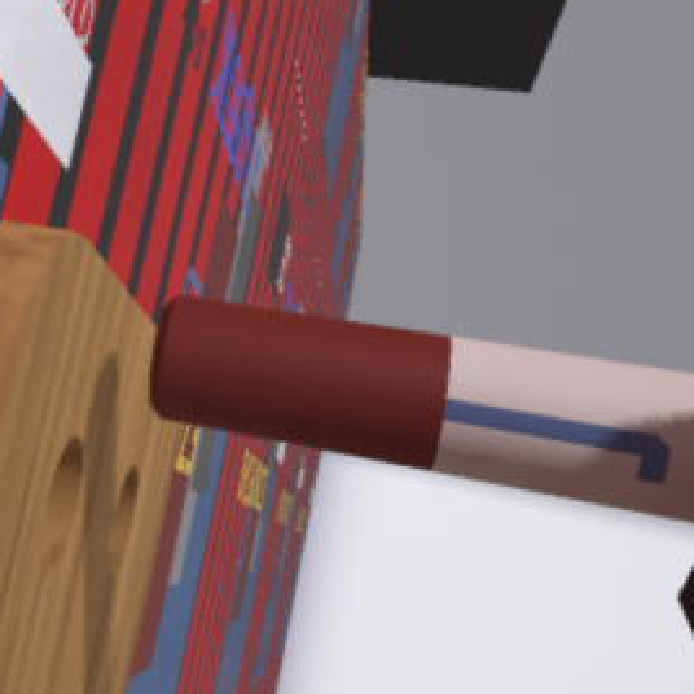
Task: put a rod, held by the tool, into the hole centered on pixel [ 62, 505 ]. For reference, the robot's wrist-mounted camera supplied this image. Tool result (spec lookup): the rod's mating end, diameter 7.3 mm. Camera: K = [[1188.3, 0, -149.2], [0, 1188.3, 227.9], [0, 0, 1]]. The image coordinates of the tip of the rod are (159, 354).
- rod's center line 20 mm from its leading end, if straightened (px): (554, 435)
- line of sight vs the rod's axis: 82 deg
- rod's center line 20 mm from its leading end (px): (554, 423)
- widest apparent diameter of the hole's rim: 144 px
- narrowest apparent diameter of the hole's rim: 31 px
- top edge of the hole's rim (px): (77, 435)
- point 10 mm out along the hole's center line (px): (245, 554)
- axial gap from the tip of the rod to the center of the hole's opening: 3.3 mm
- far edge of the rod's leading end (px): (165, 359)
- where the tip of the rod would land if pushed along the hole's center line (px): (103, 343)
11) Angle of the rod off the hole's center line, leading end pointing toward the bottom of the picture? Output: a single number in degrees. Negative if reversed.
2
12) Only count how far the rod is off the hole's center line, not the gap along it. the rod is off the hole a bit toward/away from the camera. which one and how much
away, 1.9 mm
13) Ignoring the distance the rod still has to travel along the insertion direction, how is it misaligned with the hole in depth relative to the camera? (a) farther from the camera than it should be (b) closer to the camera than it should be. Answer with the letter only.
a
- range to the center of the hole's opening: 7.0 cm
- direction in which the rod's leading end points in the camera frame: [-0.91, -0.14, 0.39]
